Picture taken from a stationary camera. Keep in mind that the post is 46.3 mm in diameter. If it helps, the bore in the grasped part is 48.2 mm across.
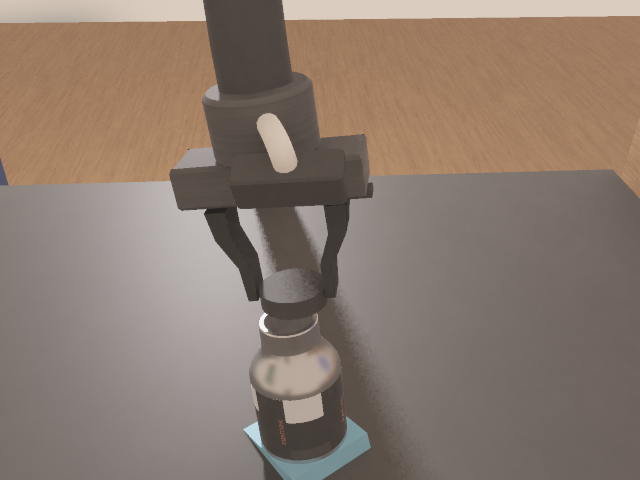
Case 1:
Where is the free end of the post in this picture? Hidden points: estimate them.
(288,319)
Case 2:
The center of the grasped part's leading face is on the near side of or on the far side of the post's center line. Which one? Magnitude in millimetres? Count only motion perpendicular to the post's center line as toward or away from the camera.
0 mm
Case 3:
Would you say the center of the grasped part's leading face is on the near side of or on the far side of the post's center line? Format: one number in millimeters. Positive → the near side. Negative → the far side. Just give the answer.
0
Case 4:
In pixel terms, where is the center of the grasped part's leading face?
(294,301)
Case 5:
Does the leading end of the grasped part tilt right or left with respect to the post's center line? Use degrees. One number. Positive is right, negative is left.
0.0
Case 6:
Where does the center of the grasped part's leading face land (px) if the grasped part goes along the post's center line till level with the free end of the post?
(297,317)
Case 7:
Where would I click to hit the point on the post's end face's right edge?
(316,315)
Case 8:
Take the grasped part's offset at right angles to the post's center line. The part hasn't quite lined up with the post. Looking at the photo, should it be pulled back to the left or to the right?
It should be pulled back to the left.
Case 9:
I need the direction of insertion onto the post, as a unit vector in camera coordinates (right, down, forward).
[0.10, 0.89, 0.44]
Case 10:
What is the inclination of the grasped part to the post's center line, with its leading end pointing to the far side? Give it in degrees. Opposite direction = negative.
0.0
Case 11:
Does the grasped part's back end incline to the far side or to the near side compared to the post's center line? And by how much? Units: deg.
0.0°
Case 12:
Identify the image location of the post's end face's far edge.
(286,304)
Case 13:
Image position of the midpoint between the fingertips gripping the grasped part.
(293,291)
